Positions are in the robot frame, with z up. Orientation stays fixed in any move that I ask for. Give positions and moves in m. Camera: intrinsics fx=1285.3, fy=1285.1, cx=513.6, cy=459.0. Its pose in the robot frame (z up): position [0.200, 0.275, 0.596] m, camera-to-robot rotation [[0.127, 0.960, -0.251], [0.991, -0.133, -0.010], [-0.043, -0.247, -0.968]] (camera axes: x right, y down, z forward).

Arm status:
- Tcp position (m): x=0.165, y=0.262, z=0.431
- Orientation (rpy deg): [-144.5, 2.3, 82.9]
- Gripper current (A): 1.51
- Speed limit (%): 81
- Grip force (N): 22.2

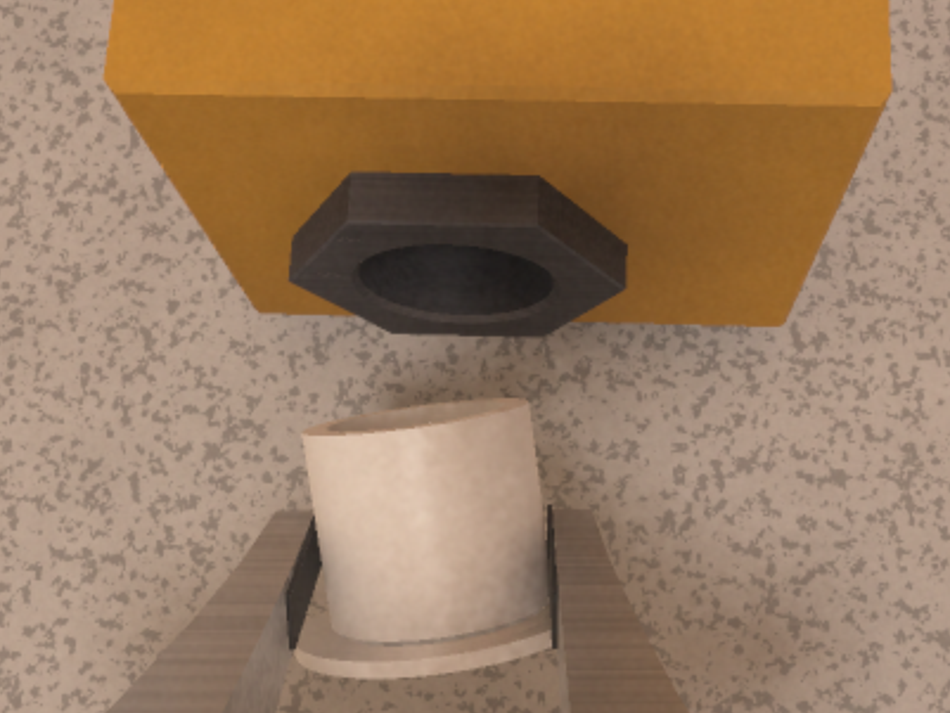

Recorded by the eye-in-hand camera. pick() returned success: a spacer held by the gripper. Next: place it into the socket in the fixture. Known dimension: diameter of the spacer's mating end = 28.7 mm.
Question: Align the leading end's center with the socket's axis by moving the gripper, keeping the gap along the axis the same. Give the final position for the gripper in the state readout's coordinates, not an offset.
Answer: x=0.165, y=0.263, z=0.407

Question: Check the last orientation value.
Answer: [-144.5, 2.3, 82.9]
